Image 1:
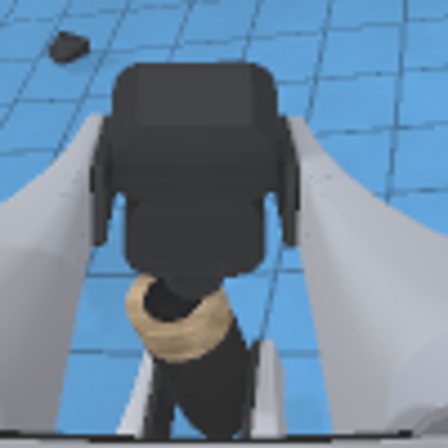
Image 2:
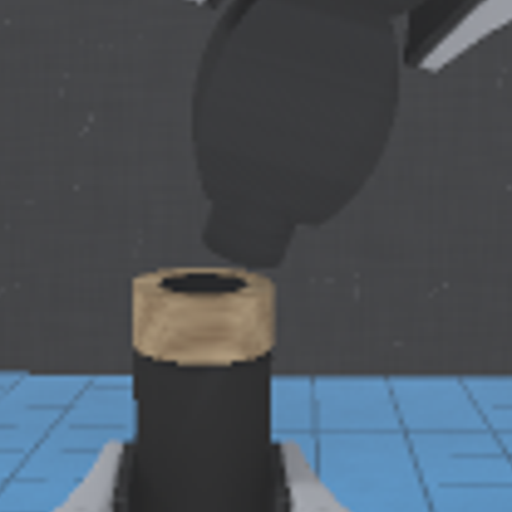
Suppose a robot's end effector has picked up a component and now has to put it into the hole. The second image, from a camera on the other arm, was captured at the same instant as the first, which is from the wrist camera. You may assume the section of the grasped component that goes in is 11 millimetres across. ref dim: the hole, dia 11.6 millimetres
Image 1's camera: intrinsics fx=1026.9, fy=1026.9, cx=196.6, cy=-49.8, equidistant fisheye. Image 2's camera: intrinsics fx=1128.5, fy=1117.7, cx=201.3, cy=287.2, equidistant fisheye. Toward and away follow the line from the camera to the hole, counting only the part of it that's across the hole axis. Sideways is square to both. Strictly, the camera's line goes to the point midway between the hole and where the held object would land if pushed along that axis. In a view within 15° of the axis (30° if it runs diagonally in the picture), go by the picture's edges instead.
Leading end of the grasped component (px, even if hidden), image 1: [194, 273]
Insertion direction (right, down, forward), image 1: [0.26, 0.80, 0.55]
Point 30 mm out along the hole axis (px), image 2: [205, 48]
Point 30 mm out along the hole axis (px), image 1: [122, 190]
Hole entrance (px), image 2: [203, 283]
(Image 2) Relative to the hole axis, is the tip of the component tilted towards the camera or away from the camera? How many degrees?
9.0° away
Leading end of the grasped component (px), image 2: [241, 250]
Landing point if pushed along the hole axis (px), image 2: [241, 280]
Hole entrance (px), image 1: [173, 296]
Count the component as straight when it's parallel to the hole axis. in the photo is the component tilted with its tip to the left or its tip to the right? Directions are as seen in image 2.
left
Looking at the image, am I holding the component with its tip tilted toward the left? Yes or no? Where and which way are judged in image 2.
Yes
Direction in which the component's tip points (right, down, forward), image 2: [-0.28, 0.88, 0.38]
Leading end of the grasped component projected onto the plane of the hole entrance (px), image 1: [200, 286]
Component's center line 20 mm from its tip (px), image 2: [289, 106]
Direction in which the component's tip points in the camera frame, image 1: [0.00, 0.70, 0.71]
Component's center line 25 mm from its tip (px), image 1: [194, 202]
